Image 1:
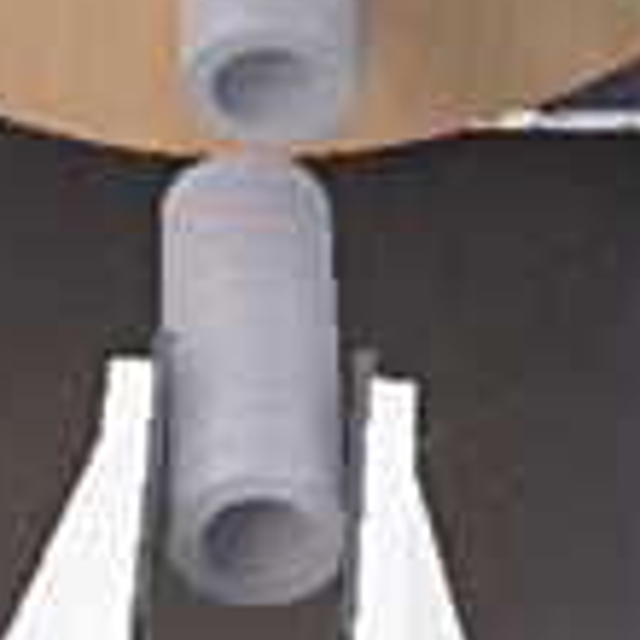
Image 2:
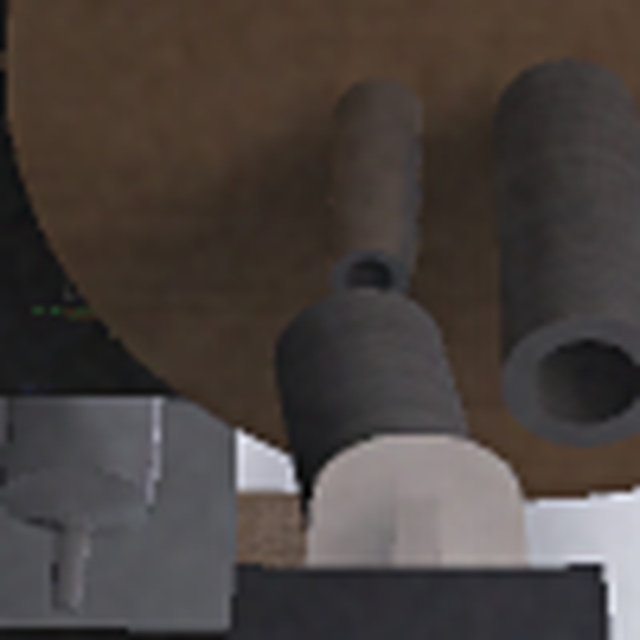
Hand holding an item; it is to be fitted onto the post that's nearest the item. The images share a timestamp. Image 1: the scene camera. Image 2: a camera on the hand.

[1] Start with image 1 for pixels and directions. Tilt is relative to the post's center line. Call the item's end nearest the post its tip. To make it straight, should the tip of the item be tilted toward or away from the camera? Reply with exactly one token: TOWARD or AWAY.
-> TOWARD

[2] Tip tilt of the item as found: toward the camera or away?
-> As found, the tip is tilted 11° away from the camera.

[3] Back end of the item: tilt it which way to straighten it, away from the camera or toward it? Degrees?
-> Away from the camera, 11°

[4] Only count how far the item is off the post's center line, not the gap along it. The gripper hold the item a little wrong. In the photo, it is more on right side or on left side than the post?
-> Left side

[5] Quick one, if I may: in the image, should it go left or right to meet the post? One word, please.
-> right

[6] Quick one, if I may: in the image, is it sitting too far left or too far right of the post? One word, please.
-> left
